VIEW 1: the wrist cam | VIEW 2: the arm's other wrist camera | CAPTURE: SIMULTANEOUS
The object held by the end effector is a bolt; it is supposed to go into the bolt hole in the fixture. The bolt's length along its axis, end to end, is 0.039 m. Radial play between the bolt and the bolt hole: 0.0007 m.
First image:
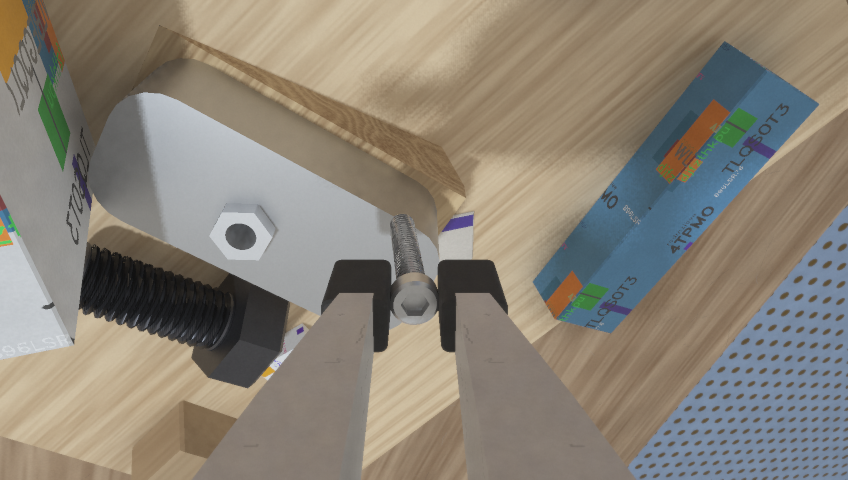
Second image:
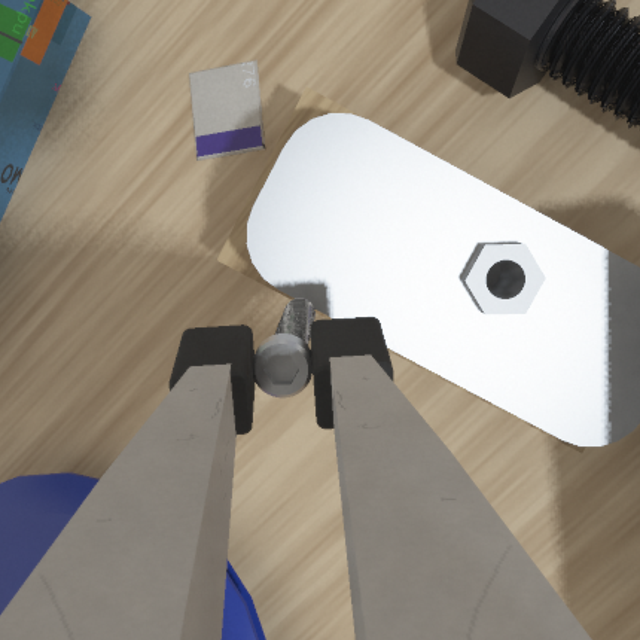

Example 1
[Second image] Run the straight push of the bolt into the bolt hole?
No. Tilt the bolt's rear end 4.1° right and 7.0° toward the top of the picture, pivoting on its tip. Shift the bolt 38 mm right and 6 mm toward the top of the picture. Then guide it straight in.
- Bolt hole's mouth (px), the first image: [240, 236]
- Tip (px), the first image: [402, 224]
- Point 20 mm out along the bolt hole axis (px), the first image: [220, 283]
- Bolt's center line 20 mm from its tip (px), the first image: [407, 260]
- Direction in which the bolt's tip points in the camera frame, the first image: [-0.08, -0.40, 0.91]
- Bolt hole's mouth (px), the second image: [505, 279]
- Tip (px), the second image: [299, 312]
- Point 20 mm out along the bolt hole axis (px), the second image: [529, 287]
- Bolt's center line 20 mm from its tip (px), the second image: [291, 338]
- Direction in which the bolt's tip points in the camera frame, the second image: [0.08, -0.26, 0.96]
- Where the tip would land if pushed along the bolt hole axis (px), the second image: [299, 312]
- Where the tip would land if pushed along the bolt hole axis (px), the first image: [402, 223]
